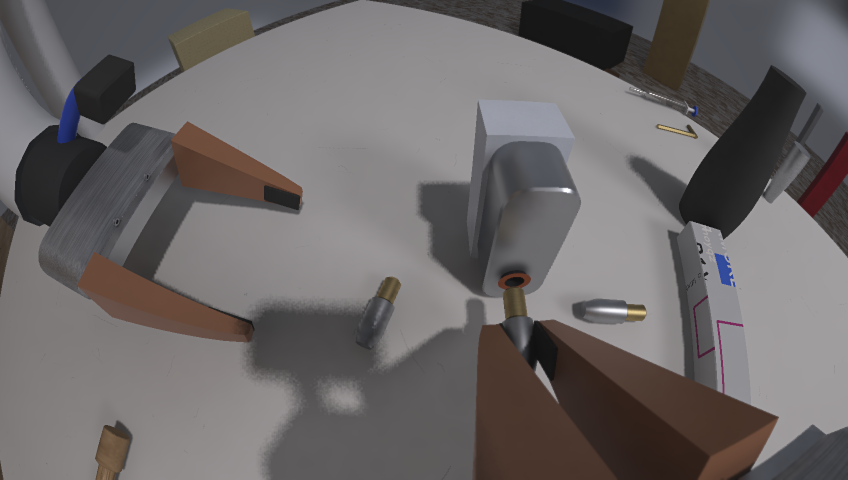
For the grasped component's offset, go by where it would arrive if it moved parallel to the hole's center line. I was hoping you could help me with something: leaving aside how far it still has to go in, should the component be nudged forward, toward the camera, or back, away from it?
back
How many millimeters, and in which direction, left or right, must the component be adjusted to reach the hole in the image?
1.2 mm, right
